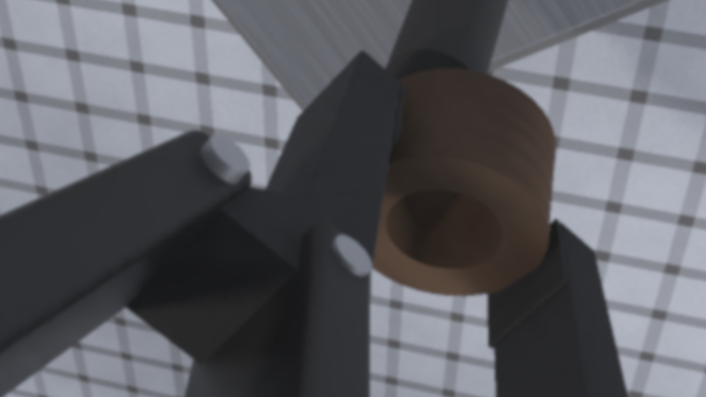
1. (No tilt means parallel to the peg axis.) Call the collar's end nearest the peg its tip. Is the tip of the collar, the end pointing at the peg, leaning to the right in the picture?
No

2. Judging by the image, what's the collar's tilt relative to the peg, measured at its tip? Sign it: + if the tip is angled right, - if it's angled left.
-5°

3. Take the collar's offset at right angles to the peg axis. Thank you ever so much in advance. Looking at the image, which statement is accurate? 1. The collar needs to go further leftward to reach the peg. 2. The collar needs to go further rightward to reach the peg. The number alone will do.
1

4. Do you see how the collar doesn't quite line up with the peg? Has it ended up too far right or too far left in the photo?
It's ended up too far right.

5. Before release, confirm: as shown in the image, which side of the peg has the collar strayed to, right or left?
Right

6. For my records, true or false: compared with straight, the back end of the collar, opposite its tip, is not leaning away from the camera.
False

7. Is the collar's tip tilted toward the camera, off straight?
Yes.

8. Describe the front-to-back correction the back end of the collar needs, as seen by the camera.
Leaning toward the camera
